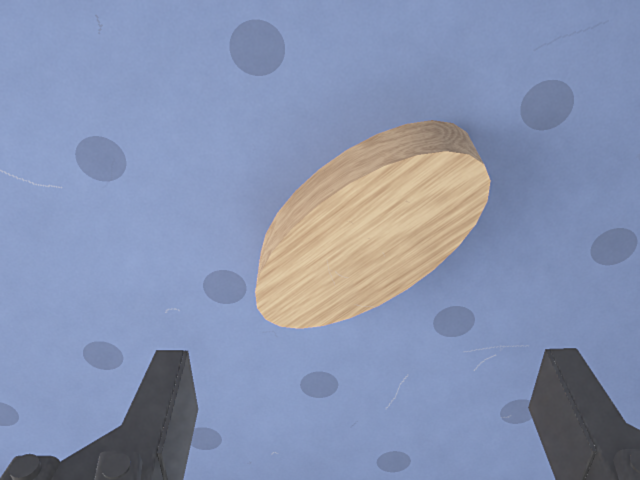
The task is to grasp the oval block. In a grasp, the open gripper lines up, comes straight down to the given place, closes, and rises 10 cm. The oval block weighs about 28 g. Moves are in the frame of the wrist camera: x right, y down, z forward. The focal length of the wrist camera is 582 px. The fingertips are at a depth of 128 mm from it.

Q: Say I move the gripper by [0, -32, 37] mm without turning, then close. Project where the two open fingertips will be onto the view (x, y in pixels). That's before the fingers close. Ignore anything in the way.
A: [223, 234] and [488, 233]

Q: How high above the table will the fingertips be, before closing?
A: 14 mm

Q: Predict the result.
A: It's held firmly, and lifts cleanly.

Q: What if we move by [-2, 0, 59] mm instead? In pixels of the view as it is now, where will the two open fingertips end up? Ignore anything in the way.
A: [226, 336] and [461, 335]

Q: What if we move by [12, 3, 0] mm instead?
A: [250, 392] and [593, 391]
